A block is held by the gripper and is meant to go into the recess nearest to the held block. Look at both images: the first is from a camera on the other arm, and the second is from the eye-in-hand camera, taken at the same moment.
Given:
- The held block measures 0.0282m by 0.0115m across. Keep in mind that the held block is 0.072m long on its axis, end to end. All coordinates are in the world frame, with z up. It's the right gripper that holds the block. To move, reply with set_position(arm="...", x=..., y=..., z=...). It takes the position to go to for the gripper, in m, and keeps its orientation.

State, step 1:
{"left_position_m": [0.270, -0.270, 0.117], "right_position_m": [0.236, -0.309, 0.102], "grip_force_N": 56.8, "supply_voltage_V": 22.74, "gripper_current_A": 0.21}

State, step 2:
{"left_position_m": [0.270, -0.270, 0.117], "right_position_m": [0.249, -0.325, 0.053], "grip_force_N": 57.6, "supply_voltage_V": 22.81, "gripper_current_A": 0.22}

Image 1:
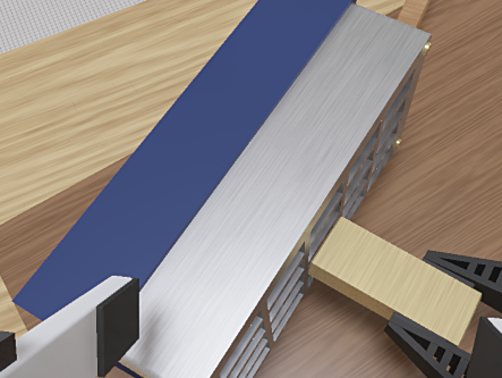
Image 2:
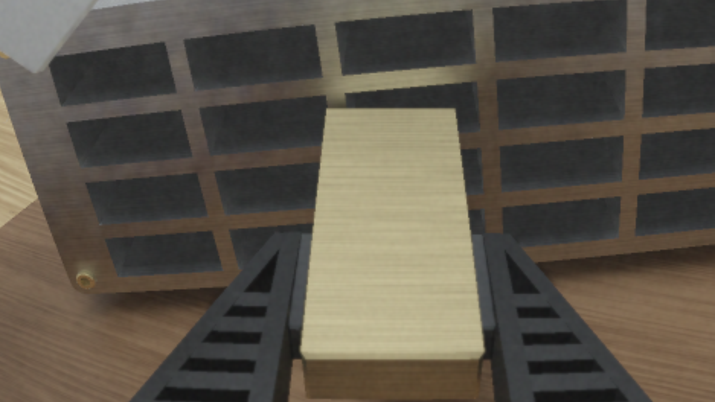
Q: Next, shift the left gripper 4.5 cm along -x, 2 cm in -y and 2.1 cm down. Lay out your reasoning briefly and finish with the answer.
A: Now at [0.270, -0.270, 0.117]
Move by [-0.045, -0.020, -0.021]
x: 0.270 - 0.045 = 0.225
y: -0.270 - 0.020 = -0.290
z: 0.117 - 0.021 = 0.096
So: set_position(arm="left", x=0.225, y=-0.290, z=0.096)
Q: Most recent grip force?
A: 57.6 N
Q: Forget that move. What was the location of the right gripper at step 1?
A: [0.236, -0.309, 0.102]
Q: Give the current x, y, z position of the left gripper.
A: [0.270, -0.270, 0.117]
